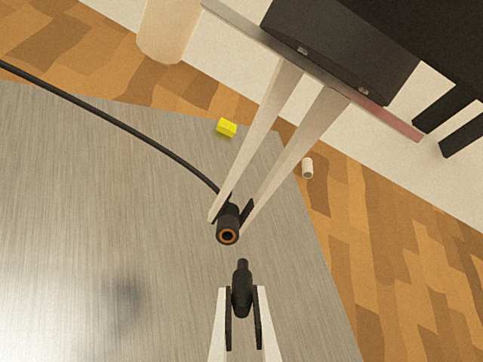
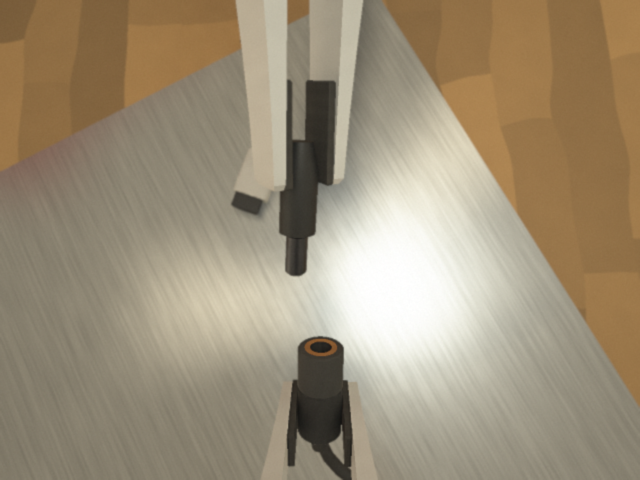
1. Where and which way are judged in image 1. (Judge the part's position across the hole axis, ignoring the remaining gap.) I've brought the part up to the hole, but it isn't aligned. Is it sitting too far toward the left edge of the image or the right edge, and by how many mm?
The right edge, 8 mm
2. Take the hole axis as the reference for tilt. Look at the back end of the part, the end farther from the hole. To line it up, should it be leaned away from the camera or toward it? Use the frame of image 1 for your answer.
Away
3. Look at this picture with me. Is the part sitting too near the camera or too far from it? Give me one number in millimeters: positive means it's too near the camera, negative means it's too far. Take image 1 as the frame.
+1 mm
